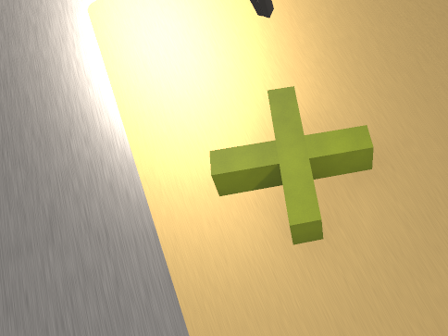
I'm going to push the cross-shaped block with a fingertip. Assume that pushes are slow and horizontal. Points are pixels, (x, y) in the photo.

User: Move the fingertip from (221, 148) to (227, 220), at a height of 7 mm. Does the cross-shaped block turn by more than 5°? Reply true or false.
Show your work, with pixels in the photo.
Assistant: In the photo, it goes mostly down.
The center of mass is at (293, 160). Projected to the push's height, it's at (294, 166).
The push's line passes left of the center of mass.
Pushing down, left of the center of mass, turns it counterclockwise.
Answer: true
